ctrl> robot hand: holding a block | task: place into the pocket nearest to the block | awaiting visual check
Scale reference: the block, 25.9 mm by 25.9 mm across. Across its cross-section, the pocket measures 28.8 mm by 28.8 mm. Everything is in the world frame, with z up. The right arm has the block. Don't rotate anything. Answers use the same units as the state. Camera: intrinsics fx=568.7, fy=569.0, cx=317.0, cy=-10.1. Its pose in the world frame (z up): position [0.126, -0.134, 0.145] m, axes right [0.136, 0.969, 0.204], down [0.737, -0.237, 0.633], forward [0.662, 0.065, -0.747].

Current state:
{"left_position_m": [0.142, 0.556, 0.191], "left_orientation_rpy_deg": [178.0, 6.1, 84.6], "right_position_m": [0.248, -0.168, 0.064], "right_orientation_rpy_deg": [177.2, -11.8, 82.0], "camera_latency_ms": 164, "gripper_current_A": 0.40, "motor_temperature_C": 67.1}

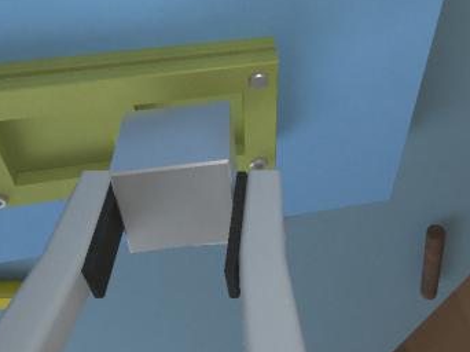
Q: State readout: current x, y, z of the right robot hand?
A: [0.248, -0.168, 0.064]
